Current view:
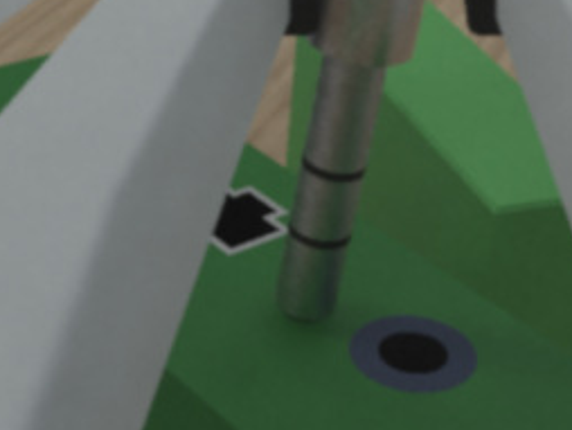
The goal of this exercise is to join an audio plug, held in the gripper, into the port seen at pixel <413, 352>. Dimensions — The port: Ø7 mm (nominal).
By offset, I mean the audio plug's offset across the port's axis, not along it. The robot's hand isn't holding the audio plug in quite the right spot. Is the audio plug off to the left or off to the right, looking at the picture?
It's off to the left.

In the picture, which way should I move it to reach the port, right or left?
right

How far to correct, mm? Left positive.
-11.3 mm

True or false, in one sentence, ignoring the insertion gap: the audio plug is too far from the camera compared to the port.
True, it is too far from the camera.

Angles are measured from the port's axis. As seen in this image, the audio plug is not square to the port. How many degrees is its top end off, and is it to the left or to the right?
6 degrees, to the right

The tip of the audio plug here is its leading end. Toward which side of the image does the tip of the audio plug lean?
Left
